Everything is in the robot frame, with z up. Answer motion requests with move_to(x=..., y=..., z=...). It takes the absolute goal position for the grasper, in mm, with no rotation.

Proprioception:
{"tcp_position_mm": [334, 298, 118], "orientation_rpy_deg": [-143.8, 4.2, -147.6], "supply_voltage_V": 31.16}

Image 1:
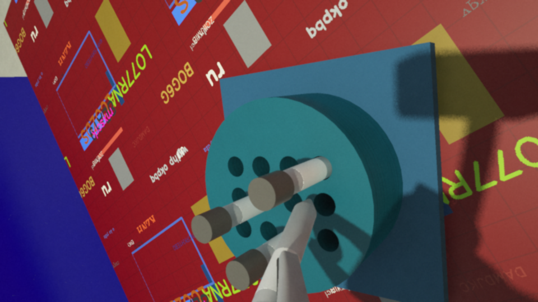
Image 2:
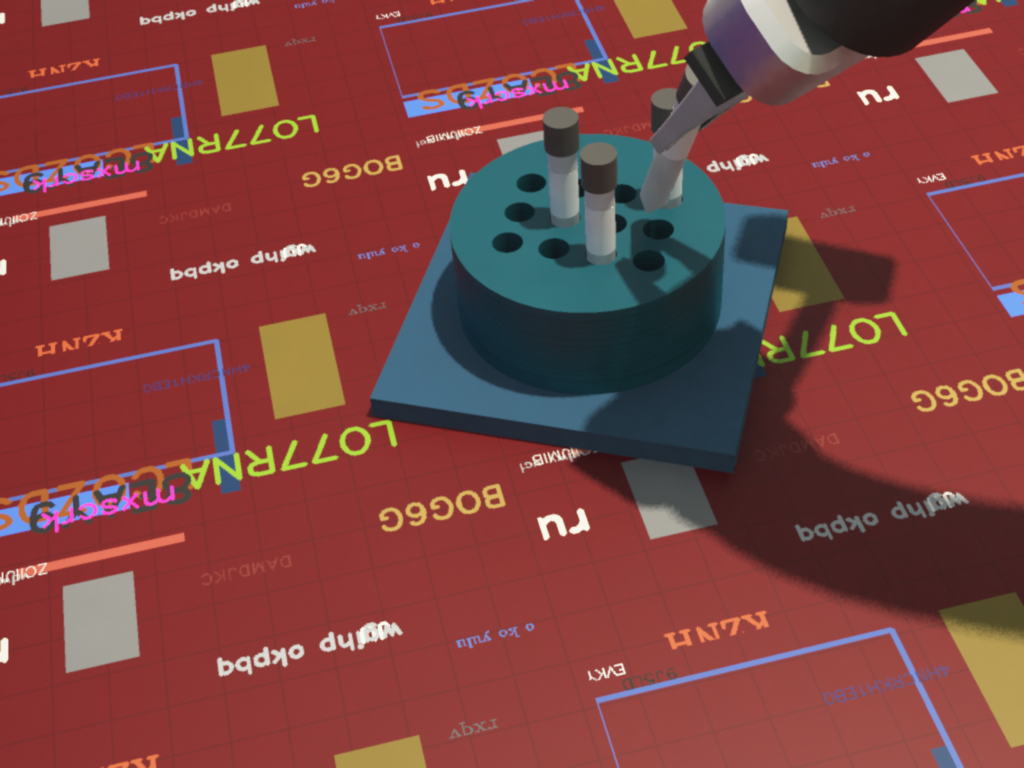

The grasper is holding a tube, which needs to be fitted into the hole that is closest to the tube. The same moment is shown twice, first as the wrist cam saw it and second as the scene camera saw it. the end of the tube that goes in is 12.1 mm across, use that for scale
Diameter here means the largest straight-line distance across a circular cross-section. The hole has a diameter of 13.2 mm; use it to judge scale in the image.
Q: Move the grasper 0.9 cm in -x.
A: move_to(x=325, y=298, z=118)
